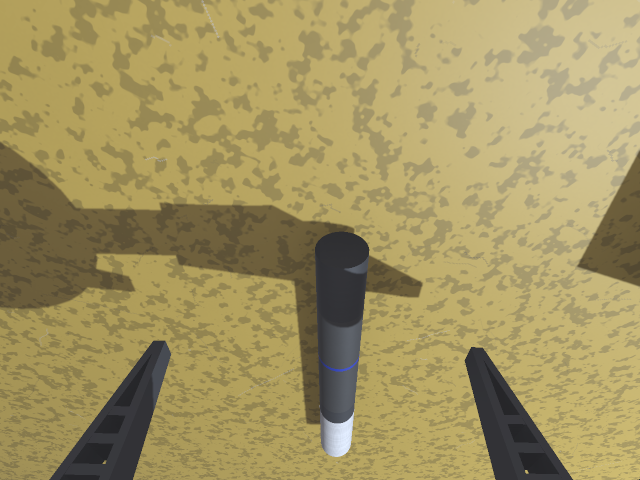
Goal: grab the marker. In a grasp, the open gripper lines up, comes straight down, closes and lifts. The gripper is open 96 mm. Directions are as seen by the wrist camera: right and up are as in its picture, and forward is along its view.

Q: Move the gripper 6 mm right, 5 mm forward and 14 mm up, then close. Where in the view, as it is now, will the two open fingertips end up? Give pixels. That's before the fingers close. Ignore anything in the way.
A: (192, 301) and (480, 307)

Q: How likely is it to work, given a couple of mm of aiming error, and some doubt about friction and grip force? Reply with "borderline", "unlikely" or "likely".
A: borderline

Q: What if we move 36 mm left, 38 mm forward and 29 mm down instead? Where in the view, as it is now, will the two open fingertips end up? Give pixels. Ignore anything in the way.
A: (117, 392) and (347, 397)
